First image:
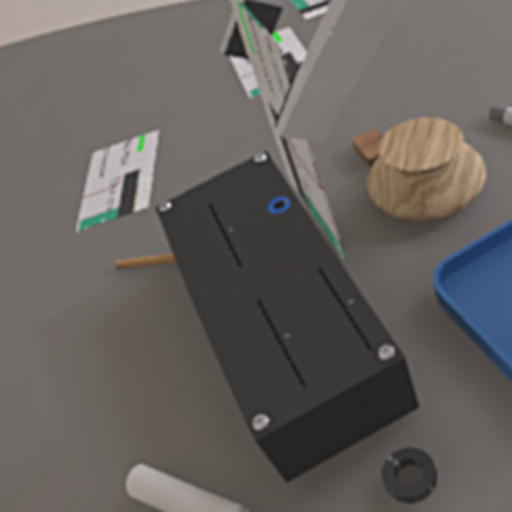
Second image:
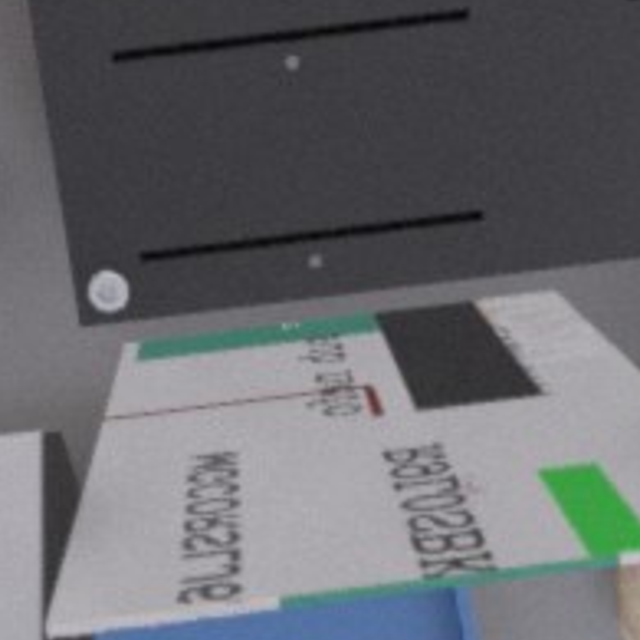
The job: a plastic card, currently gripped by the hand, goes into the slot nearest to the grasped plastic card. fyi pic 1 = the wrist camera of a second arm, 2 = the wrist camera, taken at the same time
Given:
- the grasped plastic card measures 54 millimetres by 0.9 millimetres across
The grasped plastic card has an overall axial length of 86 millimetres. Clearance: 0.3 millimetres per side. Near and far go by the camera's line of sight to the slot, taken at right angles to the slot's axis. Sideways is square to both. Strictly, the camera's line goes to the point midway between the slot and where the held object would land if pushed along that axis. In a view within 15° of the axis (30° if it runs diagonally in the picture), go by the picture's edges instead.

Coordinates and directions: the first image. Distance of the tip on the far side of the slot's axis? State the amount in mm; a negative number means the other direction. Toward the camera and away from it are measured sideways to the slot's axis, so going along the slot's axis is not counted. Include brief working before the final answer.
Tip at x=316, y=216, slot at x=343, y=306
Gap along the axis ≈ 53.0 mm
Pushed straight in, it lands at x=346, y=303
Its miss has a component of 1.3 px away from the camera
Scale that way ≈ 1.76 px/mm
Offset = 1.3 / 1.76 = 0.7 mm
Answer: 0.7
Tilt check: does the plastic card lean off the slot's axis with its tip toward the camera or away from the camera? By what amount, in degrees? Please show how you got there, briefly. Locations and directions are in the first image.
If it were straight, the plastic card would be seen about 48° from end-on
It's seen about 48° from end-on
Its back end leans 48 - 48 = 0°
Answer: 0 degrees
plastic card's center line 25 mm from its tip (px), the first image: x=299, y=166
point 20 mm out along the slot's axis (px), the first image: x=332, y=276
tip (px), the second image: x=340, y=320
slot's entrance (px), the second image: x=312, y=236
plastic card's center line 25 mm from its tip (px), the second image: x=357, y=369
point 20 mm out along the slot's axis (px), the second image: x=319, y=259
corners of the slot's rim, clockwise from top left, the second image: x=145, y=252, x=477, y=211, x=478, y=220, x=146, y=262
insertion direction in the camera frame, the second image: [-0.05, -0.28, 0.96]
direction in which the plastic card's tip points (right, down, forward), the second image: [-0.05, -0.28, 0.96]
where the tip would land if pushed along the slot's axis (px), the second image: x=316, y=248
